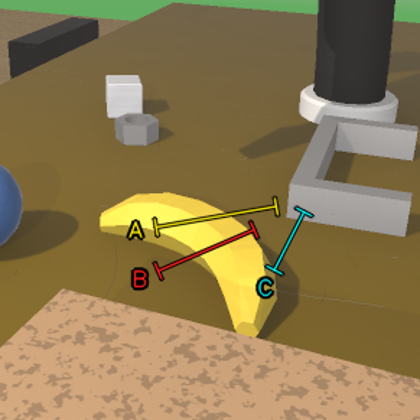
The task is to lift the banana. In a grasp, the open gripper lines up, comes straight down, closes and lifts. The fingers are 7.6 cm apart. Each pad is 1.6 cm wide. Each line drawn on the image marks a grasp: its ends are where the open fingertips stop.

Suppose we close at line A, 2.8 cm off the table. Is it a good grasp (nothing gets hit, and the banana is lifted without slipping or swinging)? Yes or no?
No
